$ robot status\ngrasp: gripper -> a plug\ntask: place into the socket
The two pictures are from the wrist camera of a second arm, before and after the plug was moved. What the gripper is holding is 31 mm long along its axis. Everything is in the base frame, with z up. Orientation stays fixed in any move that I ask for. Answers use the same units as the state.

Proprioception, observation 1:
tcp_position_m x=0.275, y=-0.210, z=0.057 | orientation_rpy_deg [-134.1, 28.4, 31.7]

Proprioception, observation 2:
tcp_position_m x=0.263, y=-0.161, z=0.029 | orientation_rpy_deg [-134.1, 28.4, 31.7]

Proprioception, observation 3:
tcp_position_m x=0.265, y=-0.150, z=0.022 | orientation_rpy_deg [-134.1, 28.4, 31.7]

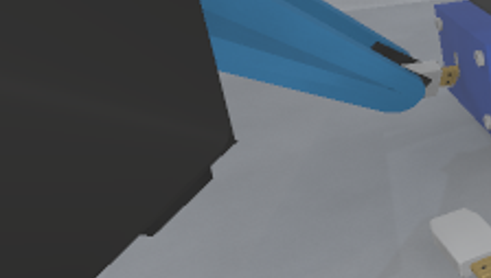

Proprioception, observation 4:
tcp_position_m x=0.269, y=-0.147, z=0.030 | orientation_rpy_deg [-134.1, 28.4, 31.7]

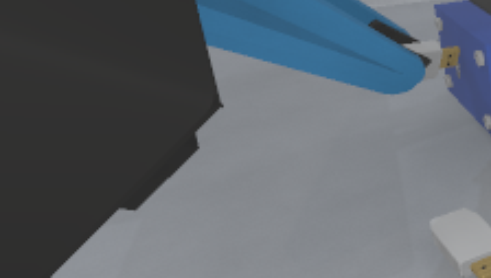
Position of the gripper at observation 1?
x=0.275, y=-0.210, z=0.057
